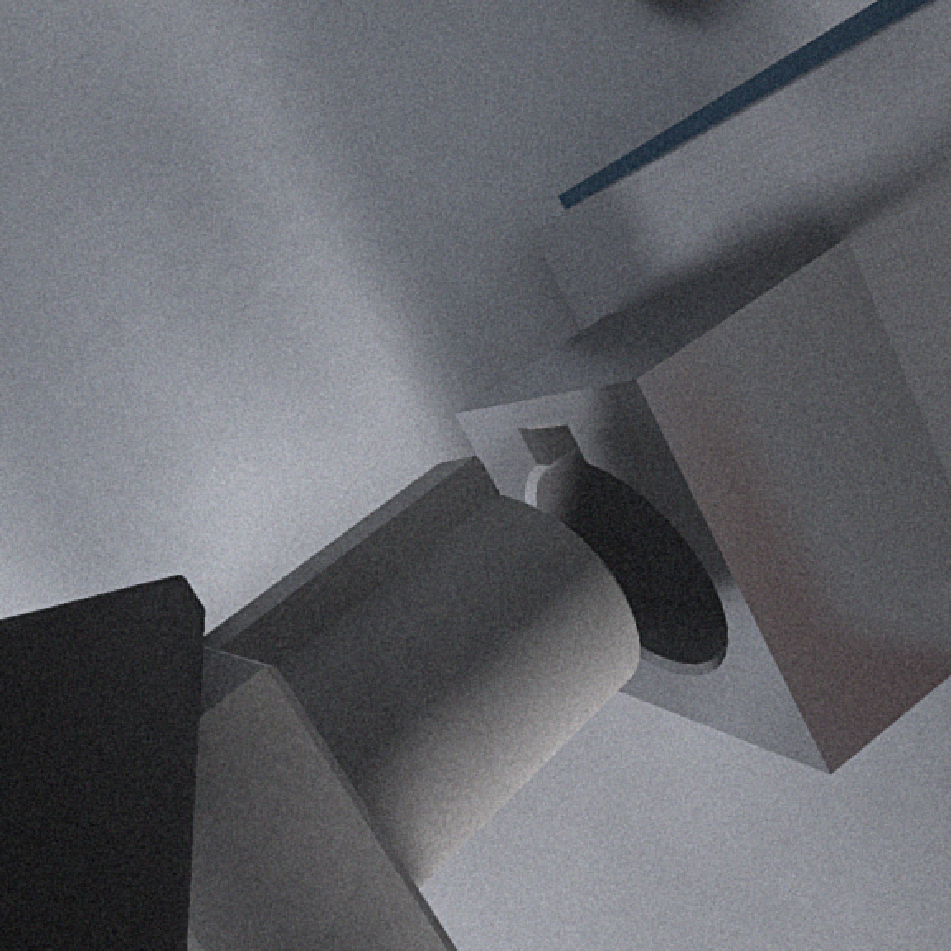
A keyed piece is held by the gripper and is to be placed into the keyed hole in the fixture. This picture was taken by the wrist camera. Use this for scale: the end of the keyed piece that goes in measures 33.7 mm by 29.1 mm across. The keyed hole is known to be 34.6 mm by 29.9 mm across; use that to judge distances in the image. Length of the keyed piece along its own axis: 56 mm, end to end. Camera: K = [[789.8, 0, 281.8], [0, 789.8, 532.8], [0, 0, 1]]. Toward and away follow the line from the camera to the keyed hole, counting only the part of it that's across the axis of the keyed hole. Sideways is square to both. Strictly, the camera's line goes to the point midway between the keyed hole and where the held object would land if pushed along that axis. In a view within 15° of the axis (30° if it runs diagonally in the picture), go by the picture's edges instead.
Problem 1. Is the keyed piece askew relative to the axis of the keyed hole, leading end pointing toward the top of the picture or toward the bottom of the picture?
up
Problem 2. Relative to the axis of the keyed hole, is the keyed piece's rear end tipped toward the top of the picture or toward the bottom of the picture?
down
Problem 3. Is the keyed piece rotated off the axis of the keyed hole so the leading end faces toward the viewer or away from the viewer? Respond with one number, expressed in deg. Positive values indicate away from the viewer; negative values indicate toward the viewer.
9.9
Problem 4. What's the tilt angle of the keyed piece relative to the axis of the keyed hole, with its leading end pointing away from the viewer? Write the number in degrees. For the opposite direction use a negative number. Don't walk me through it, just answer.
9.9
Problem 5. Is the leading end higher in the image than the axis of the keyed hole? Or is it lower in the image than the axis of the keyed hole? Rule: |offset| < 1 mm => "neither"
higher
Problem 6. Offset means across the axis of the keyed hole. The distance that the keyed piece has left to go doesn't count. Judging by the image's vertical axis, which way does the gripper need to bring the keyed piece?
Down
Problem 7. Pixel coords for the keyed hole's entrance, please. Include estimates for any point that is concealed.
(615, 567)
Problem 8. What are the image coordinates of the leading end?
(537, 588)
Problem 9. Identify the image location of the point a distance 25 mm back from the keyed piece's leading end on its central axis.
(391, 715)
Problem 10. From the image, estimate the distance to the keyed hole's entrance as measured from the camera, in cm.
10.6 cm
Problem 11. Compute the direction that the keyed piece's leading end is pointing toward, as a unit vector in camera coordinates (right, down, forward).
[0.76, -0.54, 0.35]
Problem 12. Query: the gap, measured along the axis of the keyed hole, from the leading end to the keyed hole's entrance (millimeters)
9.9
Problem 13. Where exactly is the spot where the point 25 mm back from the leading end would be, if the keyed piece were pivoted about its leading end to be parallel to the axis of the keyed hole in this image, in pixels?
(372, 705)
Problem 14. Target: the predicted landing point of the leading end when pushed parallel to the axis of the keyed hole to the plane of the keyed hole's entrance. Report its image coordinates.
(598, 544)
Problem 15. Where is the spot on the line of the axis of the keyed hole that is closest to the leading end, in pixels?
(553, 611)
